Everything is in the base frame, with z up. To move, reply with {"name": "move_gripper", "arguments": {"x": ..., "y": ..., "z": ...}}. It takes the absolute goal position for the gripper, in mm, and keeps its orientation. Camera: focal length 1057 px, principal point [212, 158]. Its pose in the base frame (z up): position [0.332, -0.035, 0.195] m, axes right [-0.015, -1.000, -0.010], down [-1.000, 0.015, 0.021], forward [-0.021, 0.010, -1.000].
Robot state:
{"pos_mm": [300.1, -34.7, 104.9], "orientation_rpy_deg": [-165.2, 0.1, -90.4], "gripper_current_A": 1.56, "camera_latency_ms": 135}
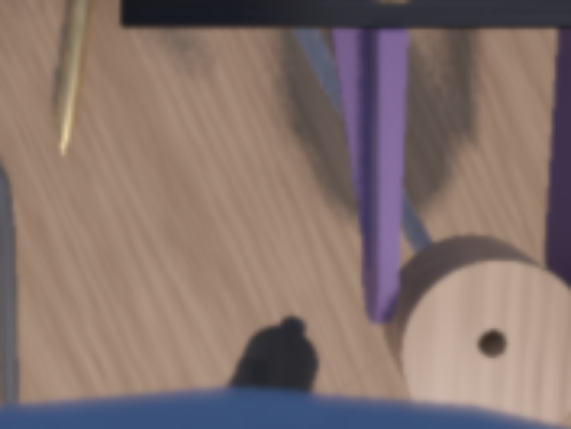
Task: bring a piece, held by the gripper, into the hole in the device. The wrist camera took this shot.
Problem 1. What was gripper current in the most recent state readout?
1.56 A

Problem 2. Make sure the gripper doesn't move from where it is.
{"name": "move_gripper", "arguments": {"x": 300.1, "y": -34.7, "z": 104.9}}

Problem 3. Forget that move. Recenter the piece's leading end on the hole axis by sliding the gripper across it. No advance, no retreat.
{"name": "move_gripper", "arguments": {"x": 297.3, "y": -62.0, "z": 104.5}}
